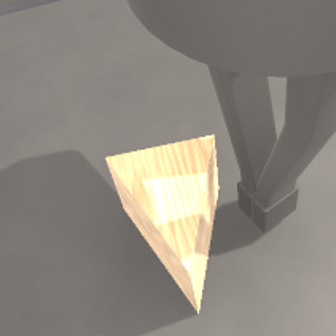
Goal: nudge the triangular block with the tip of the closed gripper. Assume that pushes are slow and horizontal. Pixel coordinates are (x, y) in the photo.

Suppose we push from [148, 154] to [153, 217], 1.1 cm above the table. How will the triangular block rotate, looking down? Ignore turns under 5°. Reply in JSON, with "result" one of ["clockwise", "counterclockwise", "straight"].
{"result": "counterclockwise"}
